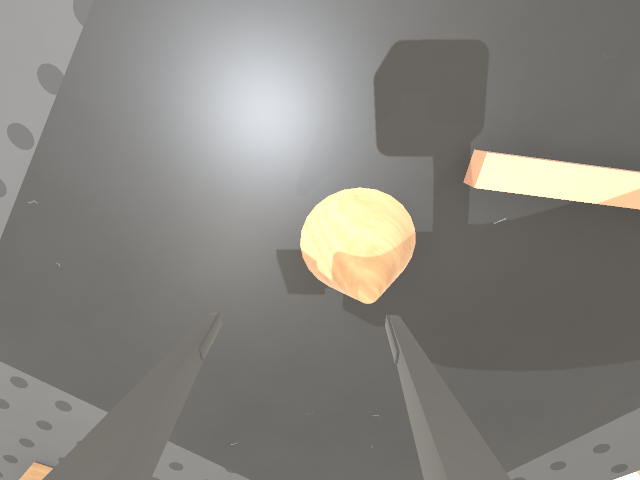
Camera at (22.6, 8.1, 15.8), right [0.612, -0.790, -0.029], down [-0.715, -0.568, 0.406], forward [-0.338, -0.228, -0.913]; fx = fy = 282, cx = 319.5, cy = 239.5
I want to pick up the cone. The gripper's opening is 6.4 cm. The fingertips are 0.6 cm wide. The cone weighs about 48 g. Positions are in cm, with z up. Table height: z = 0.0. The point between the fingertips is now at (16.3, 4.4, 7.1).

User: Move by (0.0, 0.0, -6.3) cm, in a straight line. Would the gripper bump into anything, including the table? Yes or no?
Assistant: Yes

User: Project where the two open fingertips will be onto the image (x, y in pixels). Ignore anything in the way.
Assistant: (258, 248) and (365, 248)

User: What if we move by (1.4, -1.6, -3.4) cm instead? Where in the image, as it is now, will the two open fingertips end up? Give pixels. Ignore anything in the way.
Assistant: (286, 271) and (416, 272)

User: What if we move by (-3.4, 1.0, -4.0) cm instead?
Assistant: (201, 299) and (316, 300)

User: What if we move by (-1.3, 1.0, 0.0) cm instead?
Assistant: (183, 326) and (343, 328)

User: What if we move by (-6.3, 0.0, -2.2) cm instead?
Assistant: (177, 364) and (296, 365)
